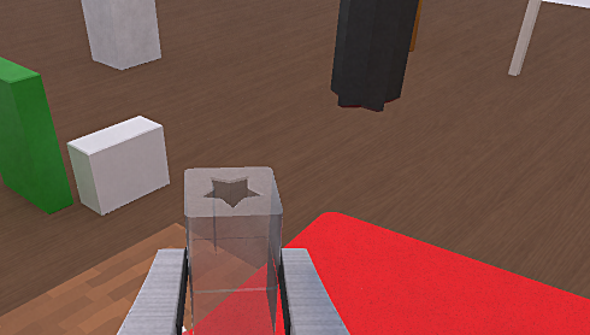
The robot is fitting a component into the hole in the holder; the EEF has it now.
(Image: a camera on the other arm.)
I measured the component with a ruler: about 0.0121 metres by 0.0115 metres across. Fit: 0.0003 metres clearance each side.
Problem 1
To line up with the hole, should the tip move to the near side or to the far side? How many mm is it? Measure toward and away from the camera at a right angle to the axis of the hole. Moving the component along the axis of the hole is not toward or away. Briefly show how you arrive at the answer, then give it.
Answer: Tip at [362, 101], hole at [231, 190]
Gap along the axis ≈ 25.1 mm
Pushed straight in, it lands at [344, 225]
Its miss has a component of 28.3 px to the near side
Scale that way ≈ 2.48 px/mm
Offset = 28.3 / 2.48 = 11.4 mm
Answer: far side, 11.4 mm

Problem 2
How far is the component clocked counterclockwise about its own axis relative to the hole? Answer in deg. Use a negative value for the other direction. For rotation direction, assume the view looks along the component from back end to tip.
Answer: 15

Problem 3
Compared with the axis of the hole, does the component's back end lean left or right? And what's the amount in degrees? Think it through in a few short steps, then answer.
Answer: Tip at [362, 101]
10 mm back along its center line: [372, 39]
If it were straight, that would be at [372, 39]
The difference has a component of 0.0 px right
At about 6.3 px/mm, that's 0.0 / 6.3 = 0.0 mm
Its back end leans asin(0.0 / 10) = 0° that way
Answer: 0°
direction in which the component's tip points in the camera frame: [-0.03, 0.77, 0.63]
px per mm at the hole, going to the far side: 2.3
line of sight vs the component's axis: 70°
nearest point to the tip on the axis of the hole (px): [230, 72]
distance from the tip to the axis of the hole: 26.7 mm
